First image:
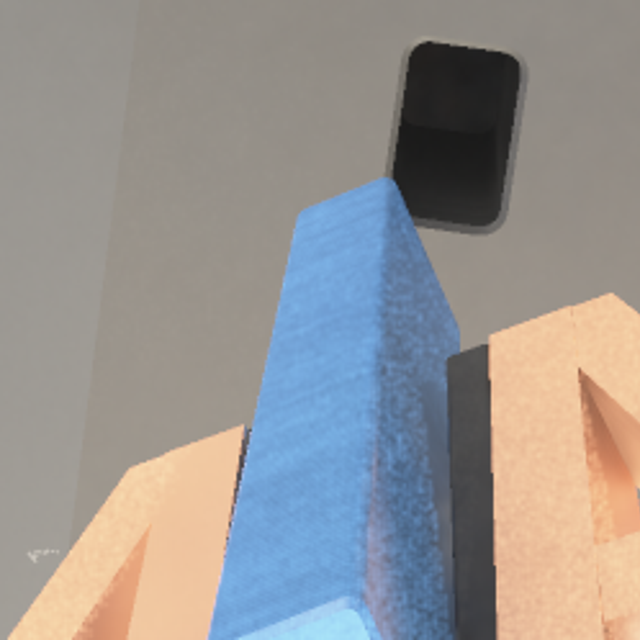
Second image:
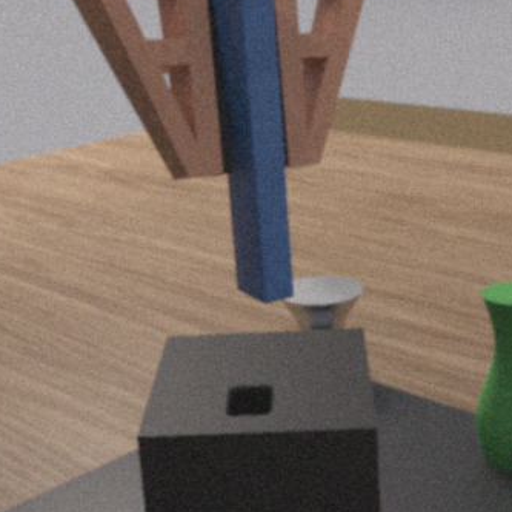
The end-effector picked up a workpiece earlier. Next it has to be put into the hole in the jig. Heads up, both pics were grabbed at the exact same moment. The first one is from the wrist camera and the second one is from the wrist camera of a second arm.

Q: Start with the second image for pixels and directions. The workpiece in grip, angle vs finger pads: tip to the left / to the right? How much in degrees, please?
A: right, 5°
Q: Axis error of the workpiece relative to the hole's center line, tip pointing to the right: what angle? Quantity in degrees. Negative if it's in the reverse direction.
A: 1
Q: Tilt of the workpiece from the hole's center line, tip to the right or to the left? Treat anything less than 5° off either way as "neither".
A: neither
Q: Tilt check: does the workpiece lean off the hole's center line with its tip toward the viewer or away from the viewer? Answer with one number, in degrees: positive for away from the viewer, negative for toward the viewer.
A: -1
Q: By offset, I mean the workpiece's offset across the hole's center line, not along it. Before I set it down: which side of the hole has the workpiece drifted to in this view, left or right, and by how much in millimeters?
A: Right, 3.3 millimeters
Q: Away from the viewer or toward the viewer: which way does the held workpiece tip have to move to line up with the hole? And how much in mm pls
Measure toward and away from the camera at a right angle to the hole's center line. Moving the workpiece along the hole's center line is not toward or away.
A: toward, 3.3 mm
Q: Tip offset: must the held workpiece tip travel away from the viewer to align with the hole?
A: no
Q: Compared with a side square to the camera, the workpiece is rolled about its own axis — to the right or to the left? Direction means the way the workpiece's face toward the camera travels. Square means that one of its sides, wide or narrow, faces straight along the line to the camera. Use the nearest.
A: right
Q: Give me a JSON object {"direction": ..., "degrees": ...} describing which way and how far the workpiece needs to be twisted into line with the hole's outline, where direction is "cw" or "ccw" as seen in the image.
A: {"direction": "cw", "degrees": 31}
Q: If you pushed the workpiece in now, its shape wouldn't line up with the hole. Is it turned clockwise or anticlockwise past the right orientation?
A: It's turned anticlockwise past it.
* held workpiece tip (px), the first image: (378, 274)
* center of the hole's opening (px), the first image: (454, 136)
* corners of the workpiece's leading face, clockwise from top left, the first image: (293, 212), (391, 172), (463, 336), (365, 375)
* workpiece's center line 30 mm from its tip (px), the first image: (355, 554)
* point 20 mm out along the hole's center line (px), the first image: (452, 242)
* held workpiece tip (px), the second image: (265, 293)
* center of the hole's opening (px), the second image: (250, 400)
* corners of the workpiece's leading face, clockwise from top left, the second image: (235, 290), (265, 282), (295, 296), (264, 304)
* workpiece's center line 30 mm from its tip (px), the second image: (248, 85)
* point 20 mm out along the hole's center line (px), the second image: (240, 270)
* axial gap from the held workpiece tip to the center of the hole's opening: 15.2 mm
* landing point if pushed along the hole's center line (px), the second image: (271, 389)
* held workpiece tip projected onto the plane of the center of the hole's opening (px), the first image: (389, 190)
